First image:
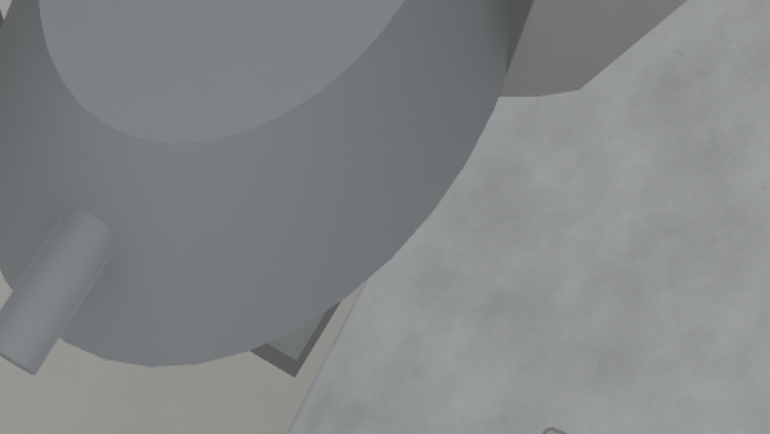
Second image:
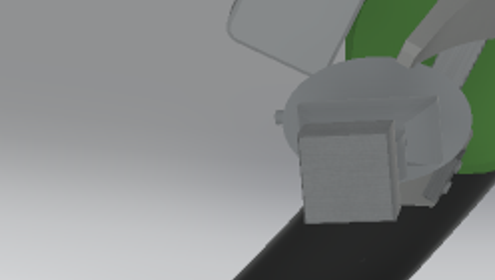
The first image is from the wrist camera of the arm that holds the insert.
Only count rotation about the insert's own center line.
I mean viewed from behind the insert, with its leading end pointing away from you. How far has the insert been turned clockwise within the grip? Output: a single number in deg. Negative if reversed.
31.3

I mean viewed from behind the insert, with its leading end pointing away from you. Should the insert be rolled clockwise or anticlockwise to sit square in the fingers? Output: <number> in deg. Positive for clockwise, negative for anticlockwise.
-31.3
